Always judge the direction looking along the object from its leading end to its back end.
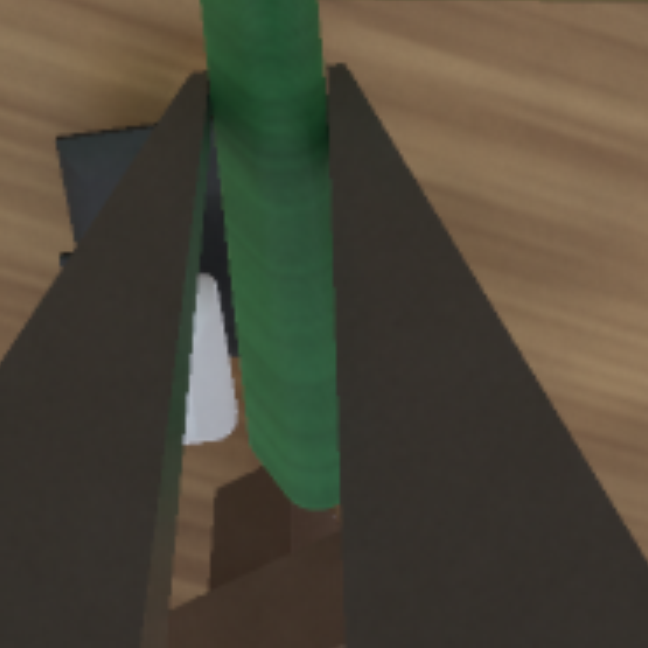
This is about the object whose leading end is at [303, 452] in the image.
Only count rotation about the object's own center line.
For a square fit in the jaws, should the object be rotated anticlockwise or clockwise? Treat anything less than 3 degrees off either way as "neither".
Anticlockwise
